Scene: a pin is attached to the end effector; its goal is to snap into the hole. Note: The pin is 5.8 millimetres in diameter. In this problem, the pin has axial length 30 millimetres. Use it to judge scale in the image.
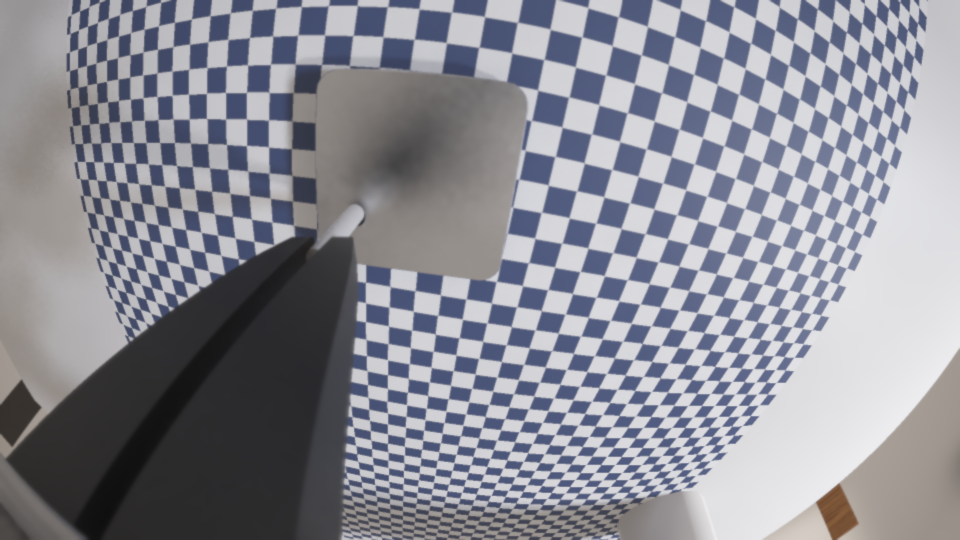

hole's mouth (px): (355, 218)
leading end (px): (355, 213)
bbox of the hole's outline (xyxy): [346, 209, 364, 226]
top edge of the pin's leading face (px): (354, 204)
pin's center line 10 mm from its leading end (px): (344, 226)
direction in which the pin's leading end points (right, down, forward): [0.03, -0.50, 0.87]
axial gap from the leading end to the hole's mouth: 0.1 cm
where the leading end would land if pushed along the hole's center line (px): (356, 211)
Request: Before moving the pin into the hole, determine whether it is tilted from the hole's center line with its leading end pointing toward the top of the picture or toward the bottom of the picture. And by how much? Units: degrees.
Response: 0°
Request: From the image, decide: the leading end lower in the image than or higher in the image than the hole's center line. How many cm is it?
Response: higher, 0.2 cm
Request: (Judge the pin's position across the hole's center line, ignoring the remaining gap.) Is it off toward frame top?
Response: Yes
